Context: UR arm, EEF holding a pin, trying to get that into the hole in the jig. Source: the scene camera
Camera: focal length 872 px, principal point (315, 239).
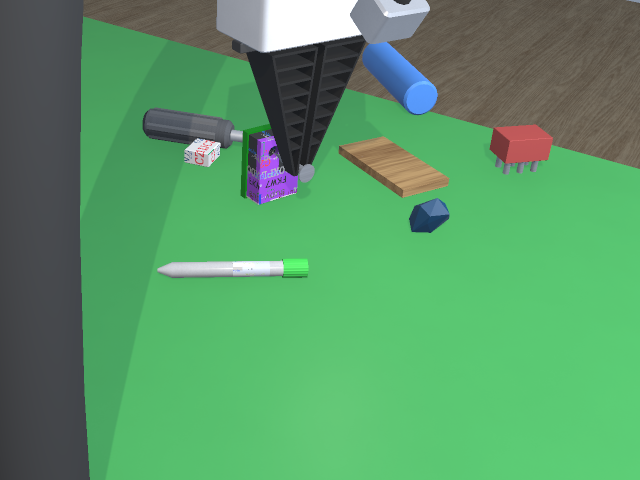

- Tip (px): (276, 154)
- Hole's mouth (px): (274, 152)
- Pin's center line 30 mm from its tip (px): (304, 172)
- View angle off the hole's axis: 45 degrees
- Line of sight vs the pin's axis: 45 degrees
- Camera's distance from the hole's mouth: 58.1 cm
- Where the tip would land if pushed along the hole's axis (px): (275, 153)
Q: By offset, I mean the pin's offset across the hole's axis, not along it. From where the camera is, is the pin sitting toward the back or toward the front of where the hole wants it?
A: back
